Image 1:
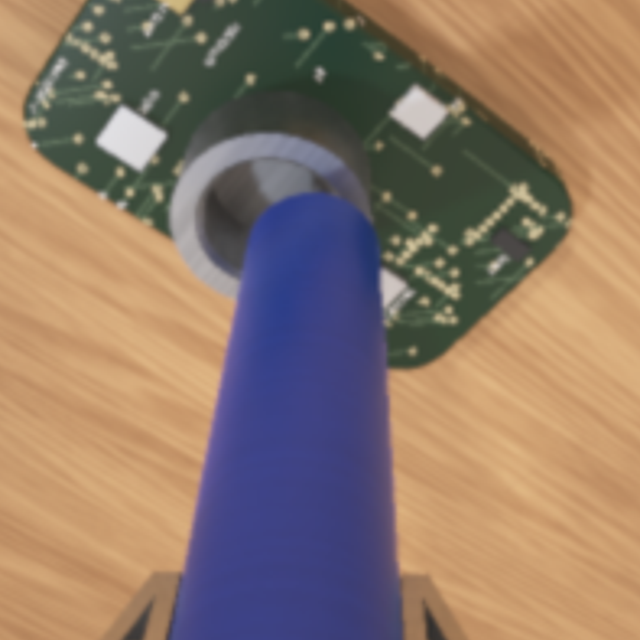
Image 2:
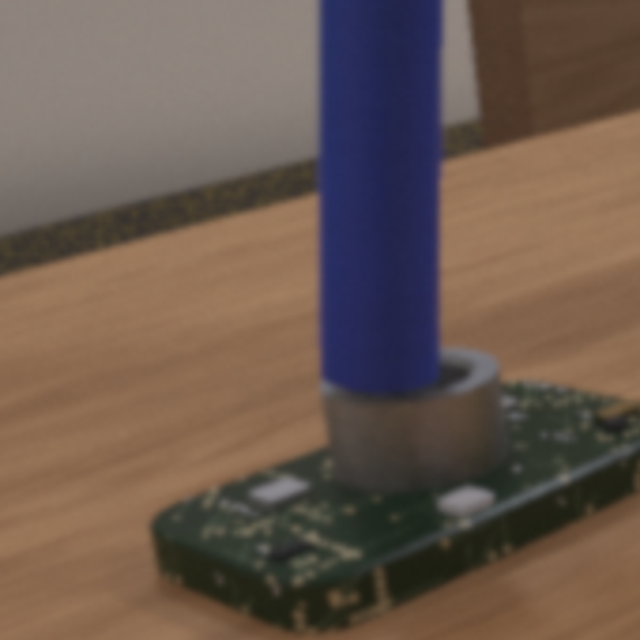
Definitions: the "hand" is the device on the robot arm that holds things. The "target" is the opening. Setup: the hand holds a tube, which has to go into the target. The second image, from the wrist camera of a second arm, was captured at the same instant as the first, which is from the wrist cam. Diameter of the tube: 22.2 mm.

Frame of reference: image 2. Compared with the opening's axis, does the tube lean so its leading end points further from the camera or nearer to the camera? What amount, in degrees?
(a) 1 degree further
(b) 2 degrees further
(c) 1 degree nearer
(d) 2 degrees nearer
b
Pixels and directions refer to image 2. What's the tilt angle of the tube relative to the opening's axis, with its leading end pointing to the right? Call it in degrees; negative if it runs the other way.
-7
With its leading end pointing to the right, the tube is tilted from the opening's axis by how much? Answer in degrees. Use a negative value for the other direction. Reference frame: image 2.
-7
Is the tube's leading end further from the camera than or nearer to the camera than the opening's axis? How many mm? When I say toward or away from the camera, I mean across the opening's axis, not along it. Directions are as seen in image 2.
6.2 mm nearer
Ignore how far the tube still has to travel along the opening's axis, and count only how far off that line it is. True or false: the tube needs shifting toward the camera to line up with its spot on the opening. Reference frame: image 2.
False
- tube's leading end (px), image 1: [313, 253]
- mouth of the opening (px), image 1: [270, 225]
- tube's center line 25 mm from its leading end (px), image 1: [308, 329]
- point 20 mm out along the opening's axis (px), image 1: [261, 294]
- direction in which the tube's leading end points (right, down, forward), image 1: [0.02, -0.47, 0.88]
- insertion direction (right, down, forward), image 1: [0.02, -0.58, 0.81]
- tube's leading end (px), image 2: [379, 372]
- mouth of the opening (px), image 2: [408, 375]
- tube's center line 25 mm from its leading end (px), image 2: [379, 241]
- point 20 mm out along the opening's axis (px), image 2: [395, 273]
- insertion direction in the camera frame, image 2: [0.10, 0.97, 0.20]
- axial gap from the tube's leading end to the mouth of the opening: 3.1 mm
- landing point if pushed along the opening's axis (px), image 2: [381, 388]
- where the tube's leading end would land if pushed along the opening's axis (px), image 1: [314, 243]
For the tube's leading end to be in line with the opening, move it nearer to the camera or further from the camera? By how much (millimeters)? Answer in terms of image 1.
2.9 mm nearer
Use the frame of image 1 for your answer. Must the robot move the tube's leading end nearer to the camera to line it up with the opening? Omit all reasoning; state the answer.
yes
